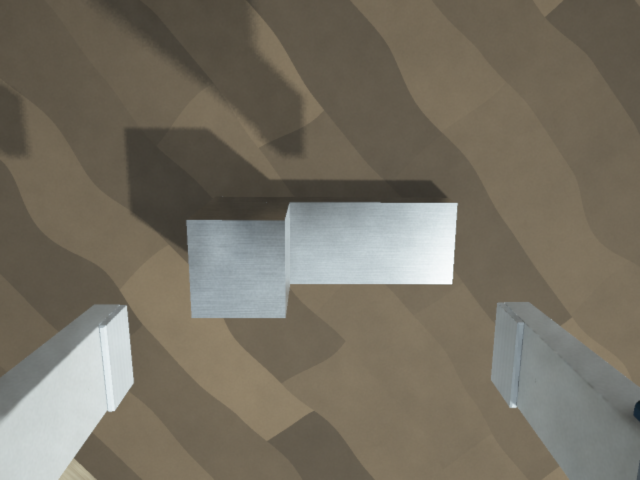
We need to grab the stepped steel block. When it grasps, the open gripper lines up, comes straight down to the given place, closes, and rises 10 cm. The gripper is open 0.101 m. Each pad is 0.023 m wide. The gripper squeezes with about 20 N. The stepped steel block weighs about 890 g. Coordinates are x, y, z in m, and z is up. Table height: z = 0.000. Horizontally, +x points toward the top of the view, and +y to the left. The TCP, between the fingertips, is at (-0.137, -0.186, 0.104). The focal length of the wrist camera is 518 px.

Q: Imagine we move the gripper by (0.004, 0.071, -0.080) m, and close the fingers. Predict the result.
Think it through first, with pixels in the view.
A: Open fingertips: (25, 255) and (264, 254)
Their height above the table: 0.023 m
Way in: a finger hits the stepped steel block at (258, 246).
Answer: A finger hits the stepped steel block on the way in.

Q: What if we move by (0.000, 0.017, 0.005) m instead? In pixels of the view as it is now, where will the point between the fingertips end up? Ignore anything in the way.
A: (250, 351)

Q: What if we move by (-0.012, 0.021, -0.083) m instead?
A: (265, 288)

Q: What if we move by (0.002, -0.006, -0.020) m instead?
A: (332, 309)

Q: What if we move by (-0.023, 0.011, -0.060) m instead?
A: (286, 333)
